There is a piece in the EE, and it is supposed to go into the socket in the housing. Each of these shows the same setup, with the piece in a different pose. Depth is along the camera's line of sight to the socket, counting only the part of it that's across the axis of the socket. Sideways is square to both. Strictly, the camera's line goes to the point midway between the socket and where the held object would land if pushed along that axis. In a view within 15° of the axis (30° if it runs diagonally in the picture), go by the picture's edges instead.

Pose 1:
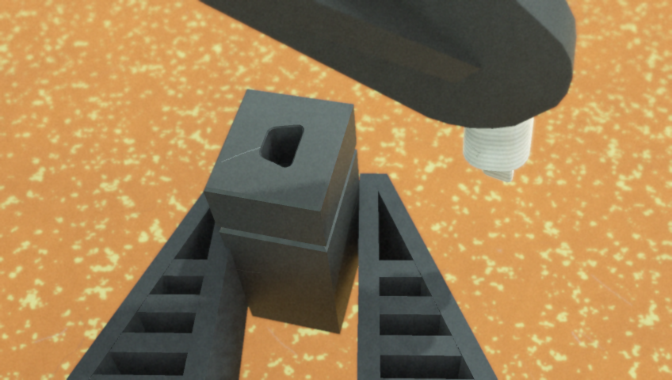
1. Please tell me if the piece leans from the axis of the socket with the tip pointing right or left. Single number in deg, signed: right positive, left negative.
6
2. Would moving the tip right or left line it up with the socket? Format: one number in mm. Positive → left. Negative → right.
27.0
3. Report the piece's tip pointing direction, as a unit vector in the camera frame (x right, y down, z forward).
[0.17, 0.56, 0.81]

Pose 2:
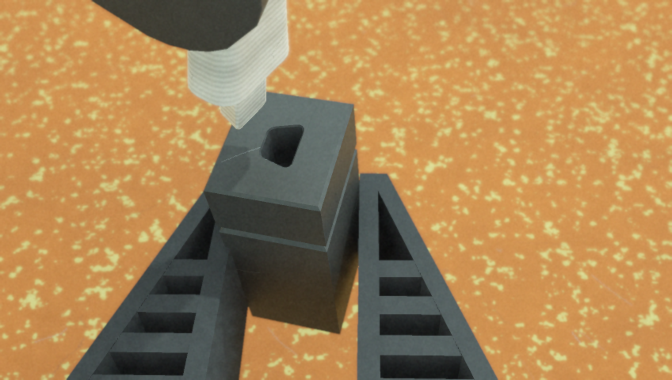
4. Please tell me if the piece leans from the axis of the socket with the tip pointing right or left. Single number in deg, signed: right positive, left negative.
-9
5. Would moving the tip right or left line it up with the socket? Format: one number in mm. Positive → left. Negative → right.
-3.9
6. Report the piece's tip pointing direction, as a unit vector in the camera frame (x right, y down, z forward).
[-0.08, 0.59, 0.80]

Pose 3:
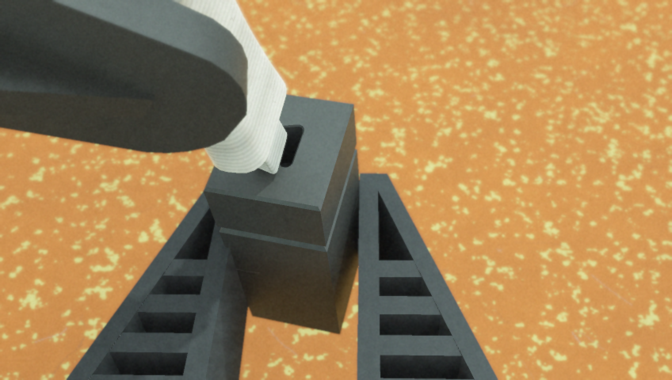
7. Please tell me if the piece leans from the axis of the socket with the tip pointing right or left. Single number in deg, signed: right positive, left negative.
11
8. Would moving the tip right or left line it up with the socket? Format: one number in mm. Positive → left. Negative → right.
-1.6
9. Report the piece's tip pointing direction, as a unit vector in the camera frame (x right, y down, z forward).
[0.23, 0.44, 0.87]

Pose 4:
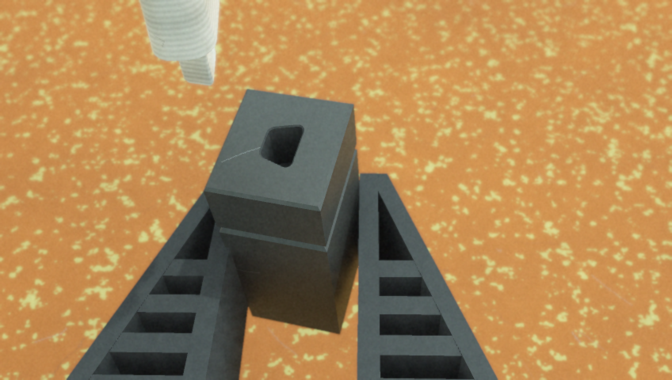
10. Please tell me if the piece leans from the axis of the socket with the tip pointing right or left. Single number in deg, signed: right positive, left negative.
-2
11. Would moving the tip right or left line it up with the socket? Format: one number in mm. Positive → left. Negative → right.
-7.2
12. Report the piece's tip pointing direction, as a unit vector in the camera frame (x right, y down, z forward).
[0.05, 0.61, 0.79]

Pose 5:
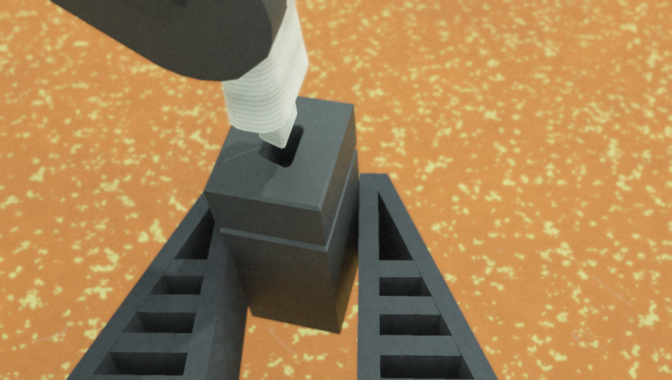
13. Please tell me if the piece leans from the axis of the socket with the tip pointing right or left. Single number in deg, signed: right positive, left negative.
0
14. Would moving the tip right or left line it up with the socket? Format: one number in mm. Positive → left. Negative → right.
0.0
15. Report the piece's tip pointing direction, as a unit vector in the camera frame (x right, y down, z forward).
[0.07, 0.57, 0.82]

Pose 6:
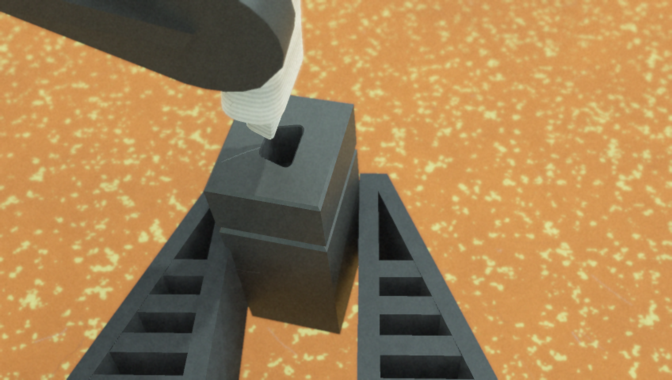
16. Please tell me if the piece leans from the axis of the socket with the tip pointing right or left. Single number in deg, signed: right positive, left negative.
-6
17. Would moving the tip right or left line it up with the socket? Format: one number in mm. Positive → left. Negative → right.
-1.3
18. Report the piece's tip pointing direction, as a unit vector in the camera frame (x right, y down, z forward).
[-0.05, 0.54, 0.84]

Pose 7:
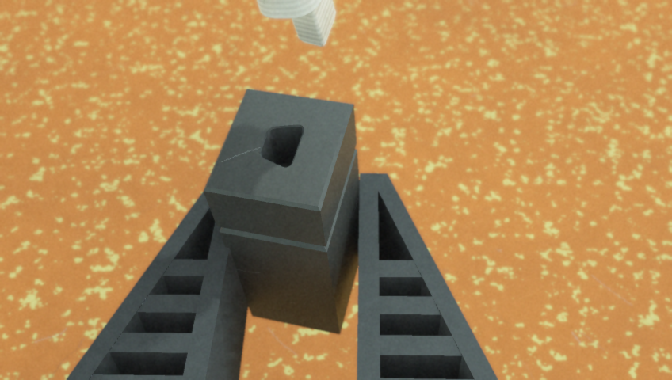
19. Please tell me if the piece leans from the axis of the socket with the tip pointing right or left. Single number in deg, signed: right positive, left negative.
9
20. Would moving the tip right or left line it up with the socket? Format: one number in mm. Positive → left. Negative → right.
6.7
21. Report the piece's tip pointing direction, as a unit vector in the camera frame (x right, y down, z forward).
[0.23, 0.59, 0.77]

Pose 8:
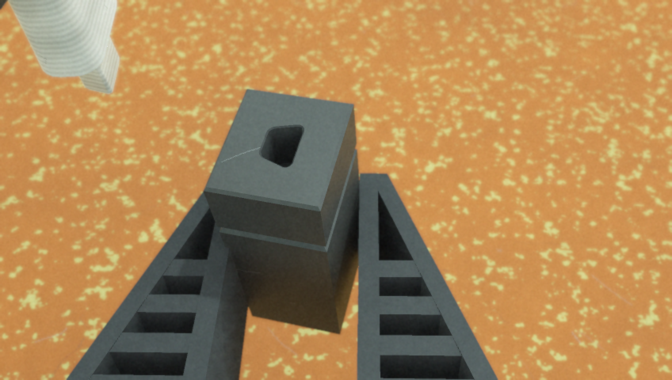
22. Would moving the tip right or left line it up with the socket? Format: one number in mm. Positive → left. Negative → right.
-18.0
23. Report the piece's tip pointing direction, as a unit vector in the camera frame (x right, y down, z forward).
[0.07, 0.54, 0.84]
